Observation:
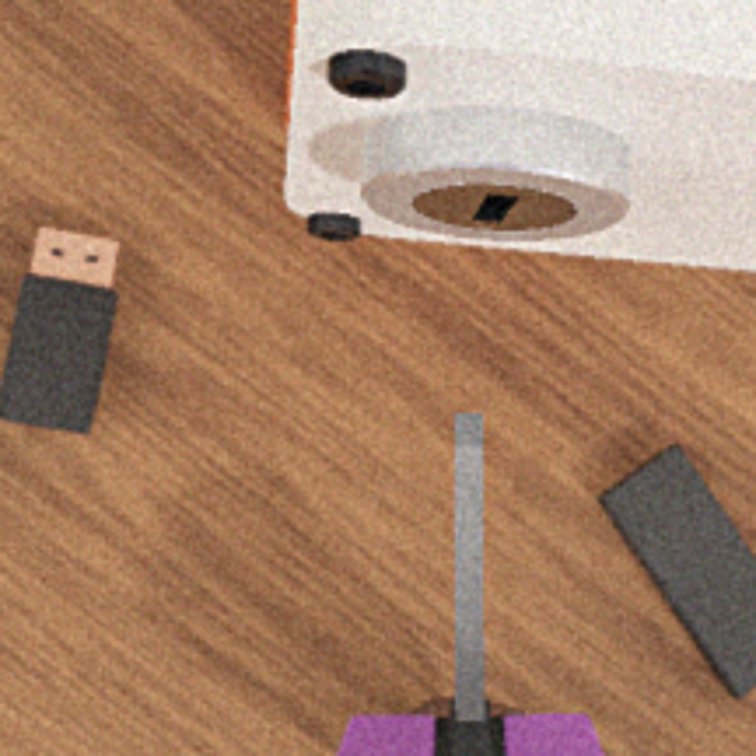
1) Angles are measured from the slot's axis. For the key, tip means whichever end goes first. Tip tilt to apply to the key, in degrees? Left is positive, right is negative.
-3°
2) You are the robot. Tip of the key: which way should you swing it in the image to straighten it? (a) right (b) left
a
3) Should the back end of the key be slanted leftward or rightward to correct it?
It should be slanted leftward.
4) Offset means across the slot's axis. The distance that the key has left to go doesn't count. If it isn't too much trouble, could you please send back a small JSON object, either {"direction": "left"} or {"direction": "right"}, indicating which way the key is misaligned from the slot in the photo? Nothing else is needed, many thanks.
{"direction": "left"}
